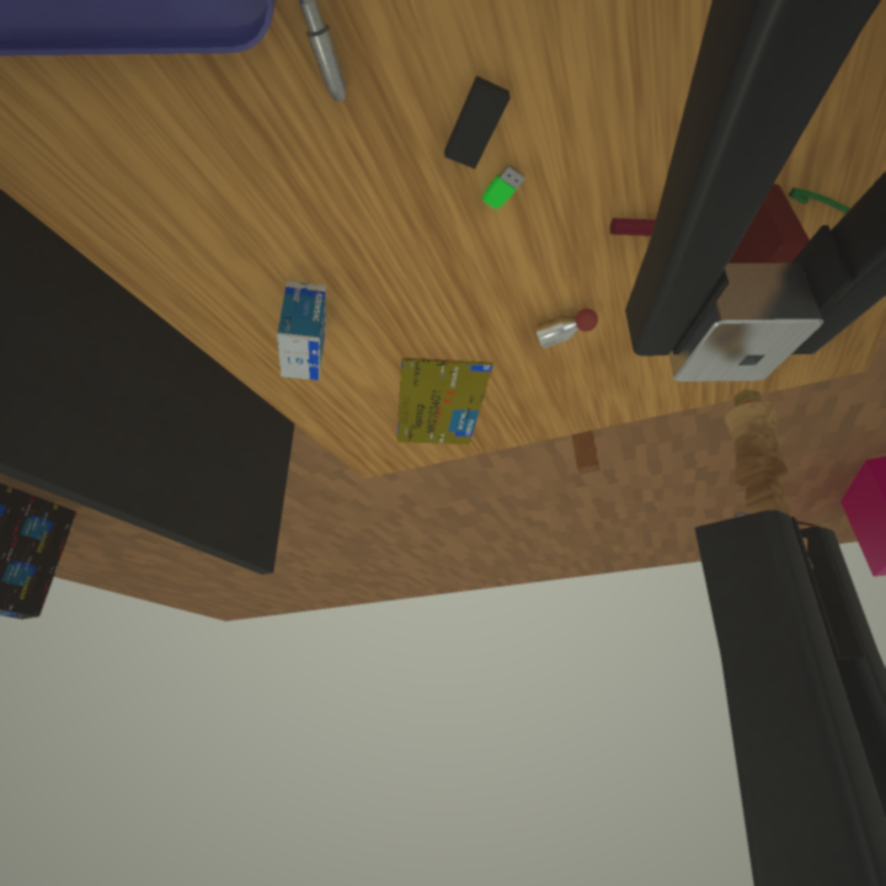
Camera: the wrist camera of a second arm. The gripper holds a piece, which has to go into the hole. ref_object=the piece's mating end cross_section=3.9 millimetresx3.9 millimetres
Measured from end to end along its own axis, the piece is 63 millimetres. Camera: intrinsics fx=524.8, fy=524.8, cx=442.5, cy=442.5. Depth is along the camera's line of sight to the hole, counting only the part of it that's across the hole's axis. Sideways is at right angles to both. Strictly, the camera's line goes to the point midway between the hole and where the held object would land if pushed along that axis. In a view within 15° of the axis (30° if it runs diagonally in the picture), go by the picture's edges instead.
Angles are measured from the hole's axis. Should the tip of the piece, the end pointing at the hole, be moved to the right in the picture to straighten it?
No
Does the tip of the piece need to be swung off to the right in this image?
No.
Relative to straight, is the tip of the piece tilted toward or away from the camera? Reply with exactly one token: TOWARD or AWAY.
AWAY
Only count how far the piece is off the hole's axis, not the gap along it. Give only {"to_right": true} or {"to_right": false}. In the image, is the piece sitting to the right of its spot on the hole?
{"to_right": false}
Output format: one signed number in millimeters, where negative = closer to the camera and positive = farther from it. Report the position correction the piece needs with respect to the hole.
-6.0
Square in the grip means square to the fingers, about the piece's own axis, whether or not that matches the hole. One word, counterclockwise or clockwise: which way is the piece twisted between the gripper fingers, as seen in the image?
counterclockwise
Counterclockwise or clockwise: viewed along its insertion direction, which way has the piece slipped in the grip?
It has slipped counterclockwise in the grip.
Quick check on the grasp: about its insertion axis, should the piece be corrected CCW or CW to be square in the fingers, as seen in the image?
CW
